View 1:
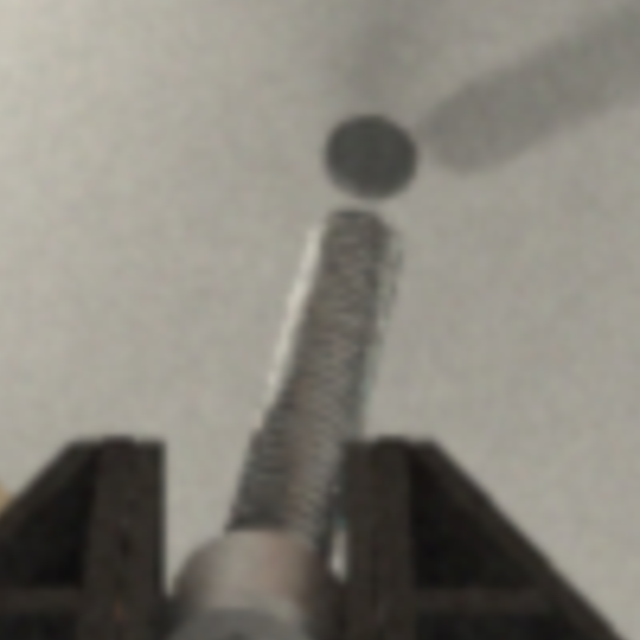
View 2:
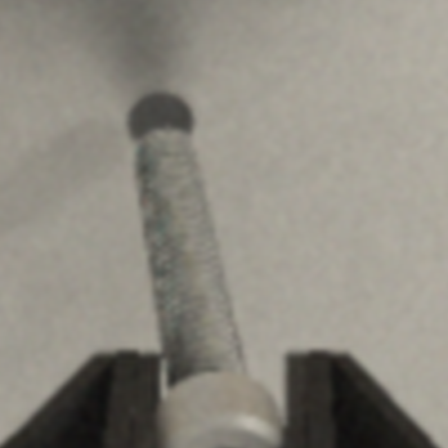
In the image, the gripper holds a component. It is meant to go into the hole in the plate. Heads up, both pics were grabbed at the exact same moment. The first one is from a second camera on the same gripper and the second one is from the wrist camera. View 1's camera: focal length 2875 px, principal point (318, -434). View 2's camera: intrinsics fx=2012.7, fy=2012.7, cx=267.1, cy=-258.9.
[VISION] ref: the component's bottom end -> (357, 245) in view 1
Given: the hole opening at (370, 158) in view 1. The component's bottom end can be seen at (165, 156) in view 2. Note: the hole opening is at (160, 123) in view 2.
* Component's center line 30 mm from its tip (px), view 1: (284, 523)
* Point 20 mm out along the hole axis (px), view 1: (338, 326)
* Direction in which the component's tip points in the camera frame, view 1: [0.14, -0.26, 0.96]
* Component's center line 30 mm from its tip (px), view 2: (203, 361)
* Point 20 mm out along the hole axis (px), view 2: (175, 233)
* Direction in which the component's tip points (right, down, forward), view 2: [-0.14, -0.31, 0.94]
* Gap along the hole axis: 9 mm
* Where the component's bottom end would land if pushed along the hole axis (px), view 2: (159, 111)
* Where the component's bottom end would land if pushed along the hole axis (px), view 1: (370, 174)
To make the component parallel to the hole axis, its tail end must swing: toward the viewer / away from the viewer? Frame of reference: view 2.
Toward
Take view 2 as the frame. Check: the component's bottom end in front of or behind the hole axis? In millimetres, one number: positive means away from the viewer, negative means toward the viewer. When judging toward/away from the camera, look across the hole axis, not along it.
-1
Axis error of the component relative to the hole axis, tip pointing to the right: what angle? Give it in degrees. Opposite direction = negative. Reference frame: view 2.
-1
